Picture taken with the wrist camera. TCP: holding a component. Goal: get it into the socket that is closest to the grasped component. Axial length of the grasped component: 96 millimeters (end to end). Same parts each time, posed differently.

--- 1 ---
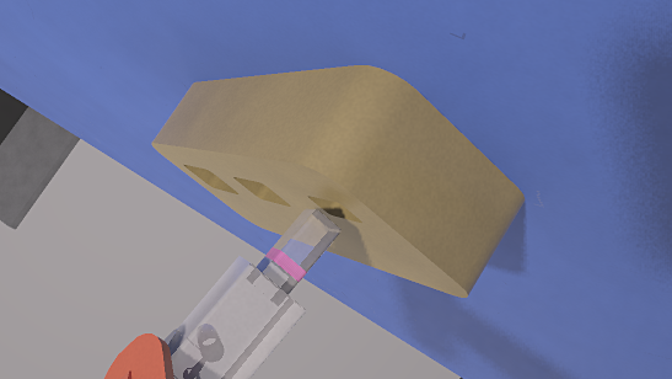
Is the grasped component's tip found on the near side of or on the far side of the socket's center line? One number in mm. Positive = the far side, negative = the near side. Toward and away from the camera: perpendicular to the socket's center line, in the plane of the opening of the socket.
+1.2
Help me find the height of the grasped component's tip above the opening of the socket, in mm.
2.8 mm

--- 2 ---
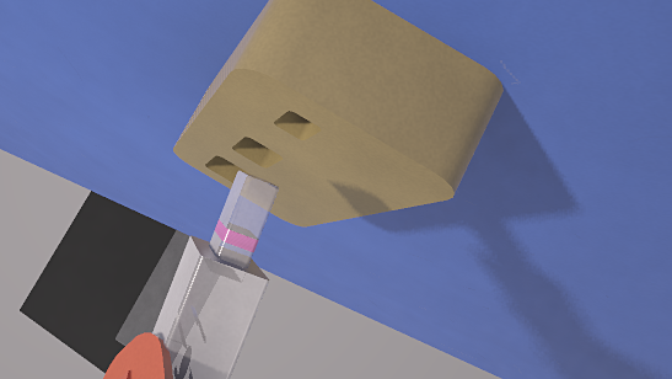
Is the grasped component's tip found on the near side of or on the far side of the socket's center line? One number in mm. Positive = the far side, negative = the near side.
-0.2
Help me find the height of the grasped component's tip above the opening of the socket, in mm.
13.7 mm

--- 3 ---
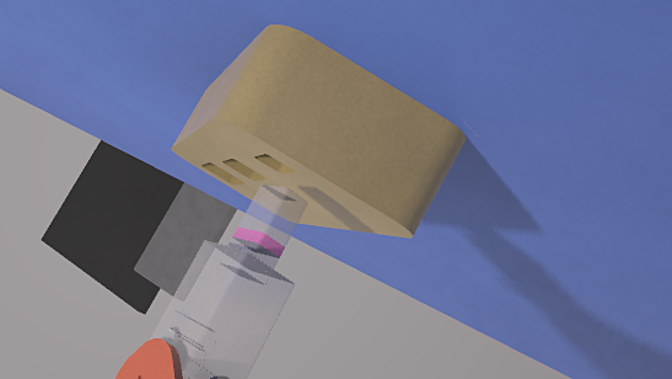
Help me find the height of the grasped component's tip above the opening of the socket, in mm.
4.7 mm

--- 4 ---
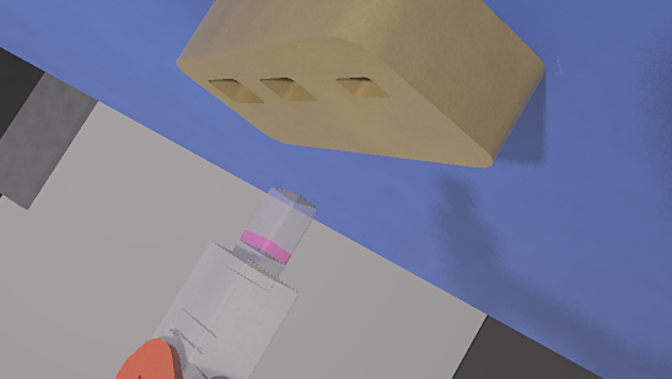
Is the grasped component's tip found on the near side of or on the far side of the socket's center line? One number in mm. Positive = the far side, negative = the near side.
+0.1
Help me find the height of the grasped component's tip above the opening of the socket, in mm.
28.5 mm

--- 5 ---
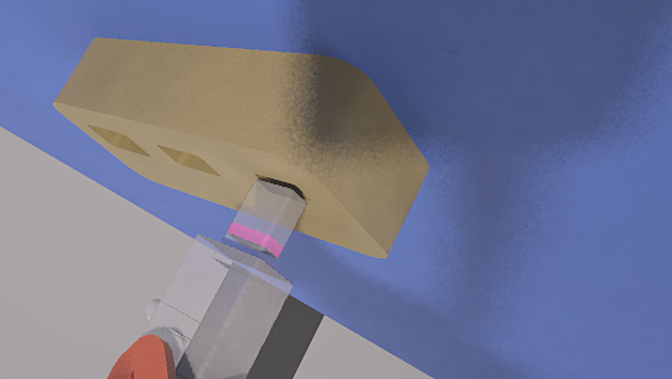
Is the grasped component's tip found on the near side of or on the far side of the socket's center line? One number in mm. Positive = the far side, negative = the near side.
0.0
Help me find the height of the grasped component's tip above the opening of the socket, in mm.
0.9 mm

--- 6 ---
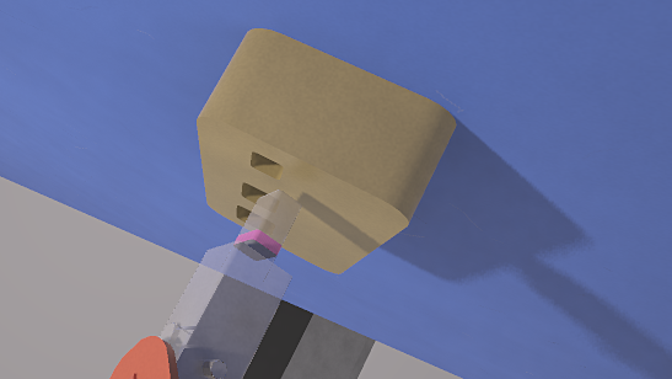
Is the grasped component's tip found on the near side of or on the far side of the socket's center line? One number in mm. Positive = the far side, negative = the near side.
+7.2
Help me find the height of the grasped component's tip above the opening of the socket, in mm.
4.0 mm

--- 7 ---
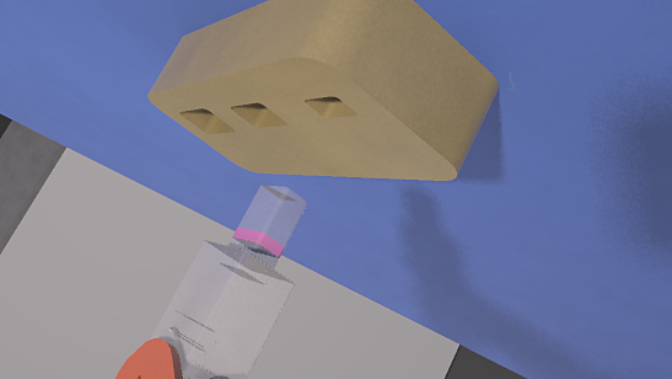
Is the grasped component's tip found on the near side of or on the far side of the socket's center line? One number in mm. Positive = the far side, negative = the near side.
0.0
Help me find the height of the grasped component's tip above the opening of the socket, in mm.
23.0 mm

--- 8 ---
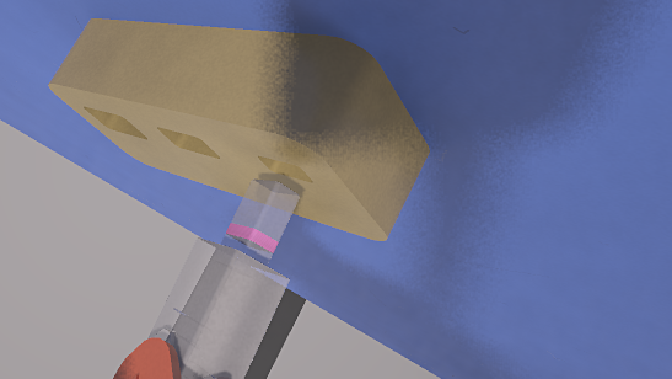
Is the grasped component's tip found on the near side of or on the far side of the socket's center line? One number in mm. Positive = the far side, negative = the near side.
-0.2
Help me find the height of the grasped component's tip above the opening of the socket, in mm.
4.6 mm
